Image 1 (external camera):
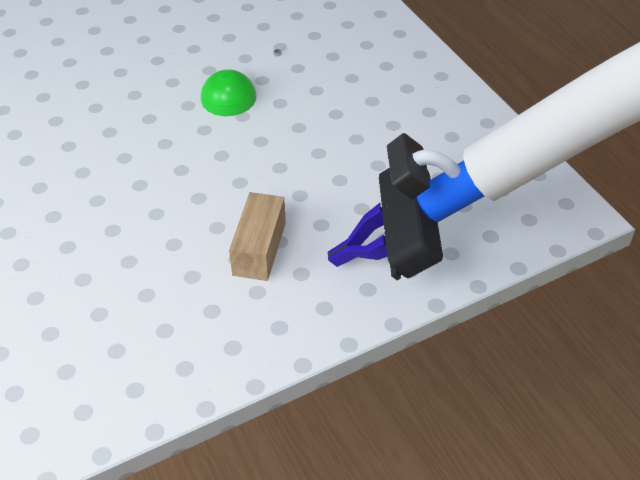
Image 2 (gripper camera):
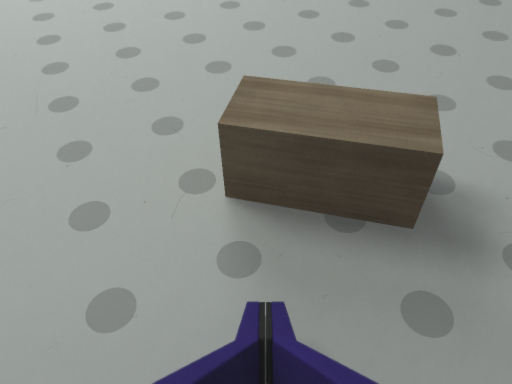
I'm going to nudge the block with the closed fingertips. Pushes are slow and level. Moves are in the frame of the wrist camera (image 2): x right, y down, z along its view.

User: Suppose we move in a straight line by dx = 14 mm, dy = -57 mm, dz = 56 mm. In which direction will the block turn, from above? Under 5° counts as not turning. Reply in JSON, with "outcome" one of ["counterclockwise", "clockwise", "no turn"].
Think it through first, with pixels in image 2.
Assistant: The push goes from (265, 324) to (293, 162).
In image 2, it goes mostly up.
The center of mass is at (325, 149). Projected to the push's height, it's at (323, 167).
The push's line passes left of the center of mass.
Pushing up, left of the center of mass, turns it clockwise.
Answer: {"outcome": "clockwise"}
